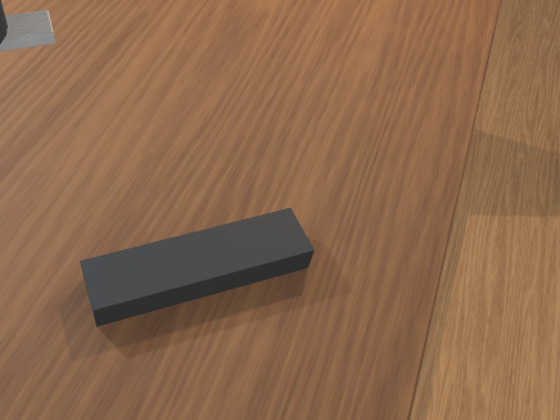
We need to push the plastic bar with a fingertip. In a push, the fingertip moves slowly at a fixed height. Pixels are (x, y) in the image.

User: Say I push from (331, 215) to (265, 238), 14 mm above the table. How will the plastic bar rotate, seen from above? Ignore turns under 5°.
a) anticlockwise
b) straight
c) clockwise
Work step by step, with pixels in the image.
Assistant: In the image, it goes mostly left.
The center of mass is at (198, 264).
The push's line passes through the center of mass.
Pushing left, through the center of mass, slides it with almost no turn.
Answer: b
